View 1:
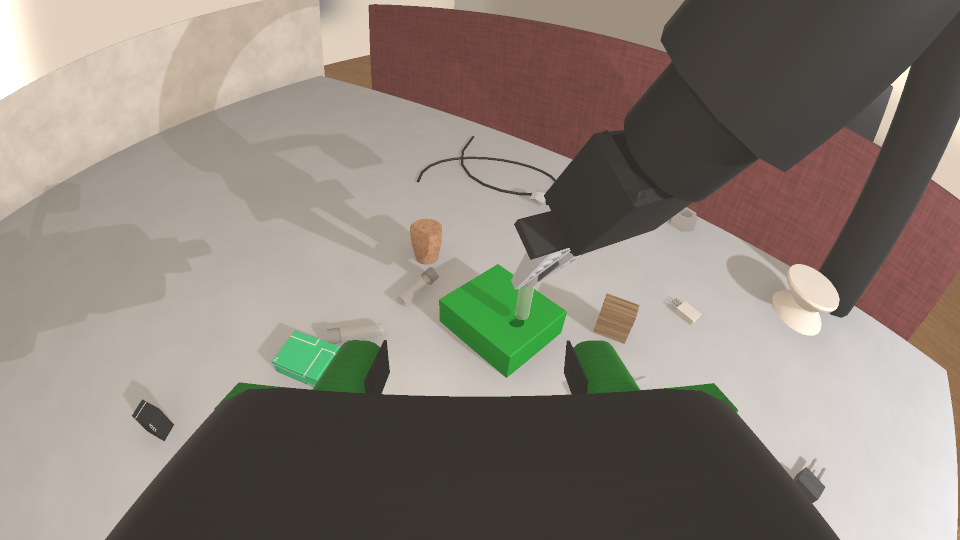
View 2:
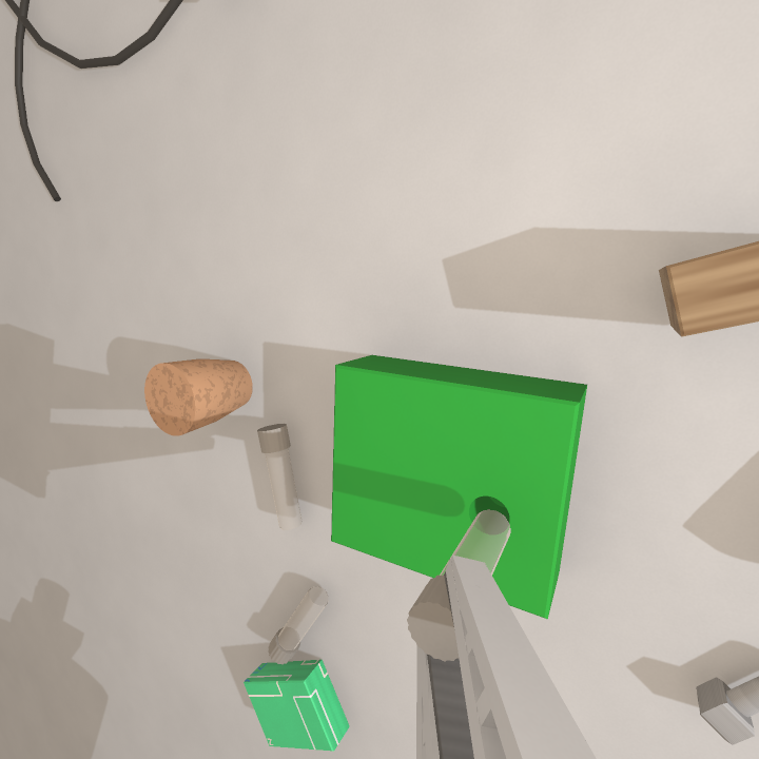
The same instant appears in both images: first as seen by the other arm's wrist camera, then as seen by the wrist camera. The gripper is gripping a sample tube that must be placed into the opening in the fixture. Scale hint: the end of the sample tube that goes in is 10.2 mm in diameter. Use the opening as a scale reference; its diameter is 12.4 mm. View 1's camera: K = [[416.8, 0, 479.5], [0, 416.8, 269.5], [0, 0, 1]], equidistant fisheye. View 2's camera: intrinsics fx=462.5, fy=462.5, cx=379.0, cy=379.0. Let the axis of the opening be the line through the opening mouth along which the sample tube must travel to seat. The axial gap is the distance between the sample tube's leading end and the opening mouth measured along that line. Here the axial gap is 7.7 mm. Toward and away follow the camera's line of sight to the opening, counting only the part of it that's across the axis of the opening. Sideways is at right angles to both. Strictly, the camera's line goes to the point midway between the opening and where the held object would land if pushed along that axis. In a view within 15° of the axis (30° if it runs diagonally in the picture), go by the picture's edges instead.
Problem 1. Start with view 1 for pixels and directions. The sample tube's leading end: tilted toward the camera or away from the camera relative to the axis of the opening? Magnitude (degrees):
away, 1°
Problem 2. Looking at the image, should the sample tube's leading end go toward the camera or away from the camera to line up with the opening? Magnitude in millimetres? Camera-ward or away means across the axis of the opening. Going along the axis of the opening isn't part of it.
away, 1 mm
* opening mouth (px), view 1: [516, 321]
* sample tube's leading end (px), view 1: [521, 315]
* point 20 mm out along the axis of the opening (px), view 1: [519, 302]
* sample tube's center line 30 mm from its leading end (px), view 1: [526, 286]
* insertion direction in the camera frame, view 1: [-0.05, 0.76, 0.65]
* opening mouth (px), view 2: [488, 515]
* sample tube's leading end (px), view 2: [493, 525]
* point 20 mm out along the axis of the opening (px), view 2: [468, 548]
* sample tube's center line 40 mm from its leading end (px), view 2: [445, 614]
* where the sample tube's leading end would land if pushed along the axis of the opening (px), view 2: [499, 513]
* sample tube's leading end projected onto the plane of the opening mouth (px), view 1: [520, 322]
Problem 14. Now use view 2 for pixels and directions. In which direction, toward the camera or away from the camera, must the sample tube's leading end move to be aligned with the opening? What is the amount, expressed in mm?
away, 3 mm
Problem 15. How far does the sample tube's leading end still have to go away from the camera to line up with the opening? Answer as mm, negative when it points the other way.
3
